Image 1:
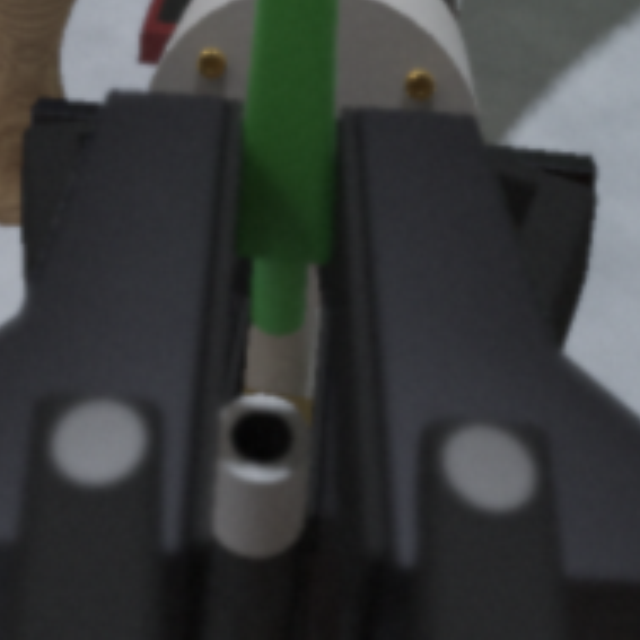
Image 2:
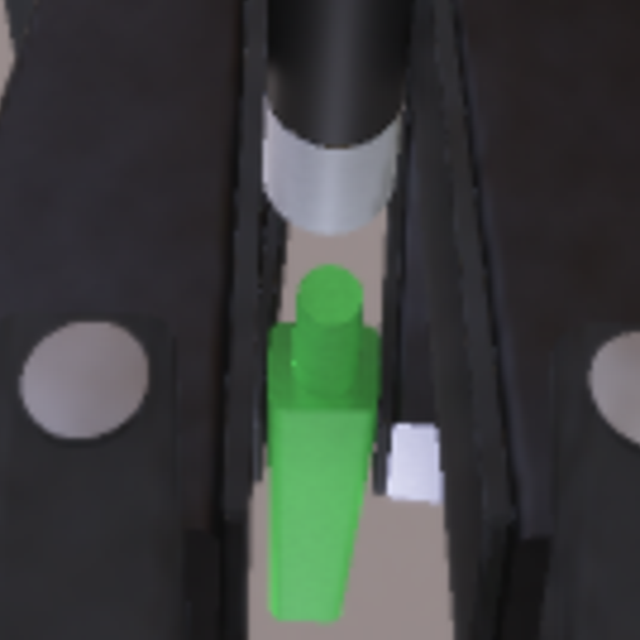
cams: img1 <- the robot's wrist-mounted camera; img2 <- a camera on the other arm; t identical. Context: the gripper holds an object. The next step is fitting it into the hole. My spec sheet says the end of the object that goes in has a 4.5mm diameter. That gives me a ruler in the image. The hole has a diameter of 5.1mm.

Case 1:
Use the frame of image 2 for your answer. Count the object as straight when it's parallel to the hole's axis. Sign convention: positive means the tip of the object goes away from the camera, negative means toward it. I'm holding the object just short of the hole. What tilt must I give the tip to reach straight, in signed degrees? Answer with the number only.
-5
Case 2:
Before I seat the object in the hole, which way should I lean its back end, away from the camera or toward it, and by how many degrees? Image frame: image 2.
Away from the camera, by 5 degrees.
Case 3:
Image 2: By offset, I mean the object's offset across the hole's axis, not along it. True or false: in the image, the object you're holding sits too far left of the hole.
False
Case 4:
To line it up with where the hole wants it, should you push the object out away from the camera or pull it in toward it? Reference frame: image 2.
Push out
